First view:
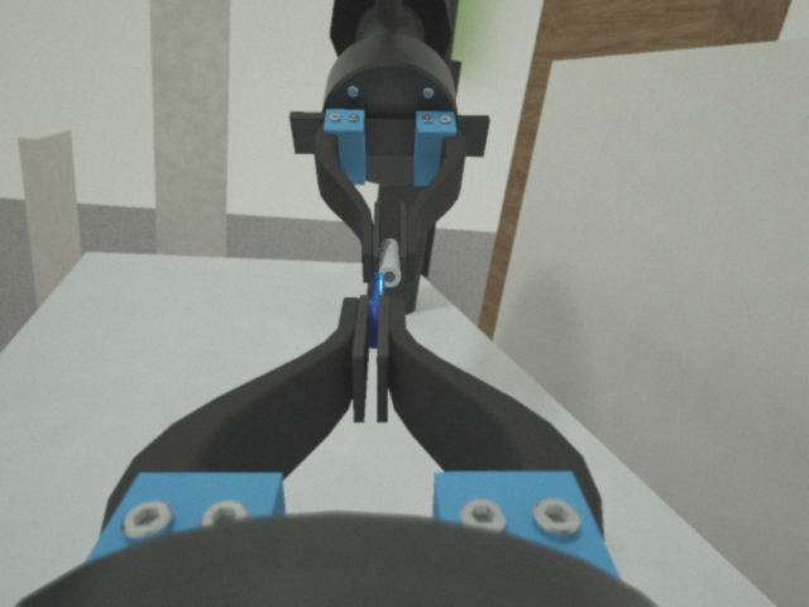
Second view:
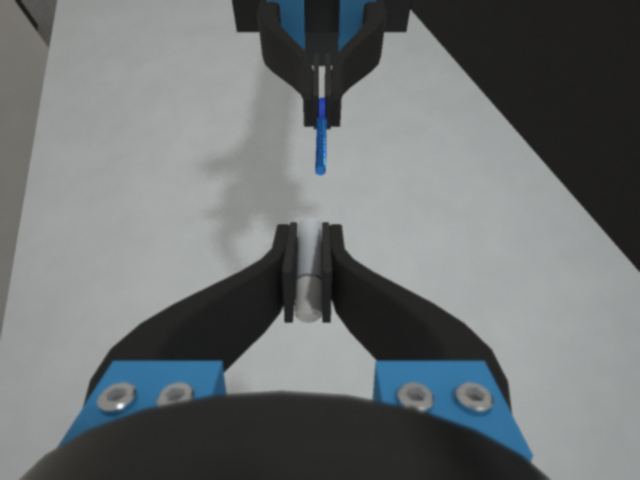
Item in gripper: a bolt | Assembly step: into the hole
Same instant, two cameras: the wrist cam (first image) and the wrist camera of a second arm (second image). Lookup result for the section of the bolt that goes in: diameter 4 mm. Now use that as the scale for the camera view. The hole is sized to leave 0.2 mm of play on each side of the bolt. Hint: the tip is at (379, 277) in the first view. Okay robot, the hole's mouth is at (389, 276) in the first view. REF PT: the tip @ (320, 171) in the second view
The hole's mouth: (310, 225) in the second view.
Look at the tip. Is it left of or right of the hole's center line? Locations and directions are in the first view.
left
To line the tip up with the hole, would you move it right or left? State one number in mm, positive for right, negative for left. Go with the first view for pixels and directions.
3.6
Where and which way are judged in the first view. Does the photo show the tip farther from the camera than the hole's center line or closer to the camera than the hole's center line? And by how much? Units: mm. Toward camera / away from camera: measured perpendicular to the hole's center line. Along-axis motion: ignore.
closer, 6.9 mm
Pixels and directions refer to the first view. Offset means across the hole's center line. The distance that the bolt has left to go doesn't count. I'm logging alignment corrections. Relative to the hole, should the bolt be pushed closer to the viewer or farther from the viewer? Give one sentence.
It should be pushed farther from the viewer.
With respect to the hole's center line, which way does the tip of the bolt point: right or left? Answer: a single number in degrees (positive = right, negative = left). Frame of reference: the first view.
1
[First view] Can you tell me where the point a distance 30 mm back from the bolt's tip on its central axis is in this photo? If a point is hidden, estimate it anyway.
(374, 319)
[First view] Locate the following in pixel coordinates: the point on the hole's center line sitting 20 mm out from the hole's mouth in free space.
(389, 299)
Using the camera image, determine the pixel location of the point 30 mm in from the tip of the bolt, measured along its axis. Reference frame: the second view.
(321, 119)
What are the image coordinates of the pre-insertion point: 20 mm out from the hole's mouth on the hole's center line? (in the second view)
(310, 183)
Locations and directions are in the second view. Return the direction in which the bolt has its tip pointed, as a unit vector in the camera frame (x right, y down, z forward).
[-0.02, 0.80, -0.61]
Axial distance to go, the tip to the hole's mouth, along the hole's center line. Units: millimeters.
18.6 mm
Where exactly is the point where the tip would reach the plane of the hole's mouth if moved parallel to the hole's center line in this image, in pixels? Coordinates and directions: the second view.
(320, 211)
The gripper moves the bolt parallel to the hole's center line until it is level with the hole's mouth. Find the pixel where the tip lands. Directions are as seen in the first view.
(380, 258)
